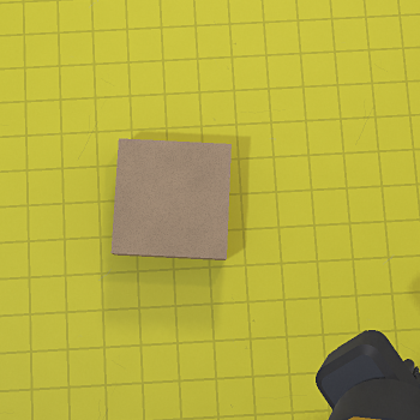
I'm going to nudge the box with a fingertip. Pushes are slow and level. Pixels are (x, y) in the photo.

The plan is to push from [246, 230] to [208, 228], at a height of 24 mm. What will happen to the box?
It slides, and turns clockwise by about 15° (seen from above).

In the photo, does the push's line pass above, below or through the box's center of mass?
Below it

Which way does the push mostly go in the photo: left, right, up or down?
left
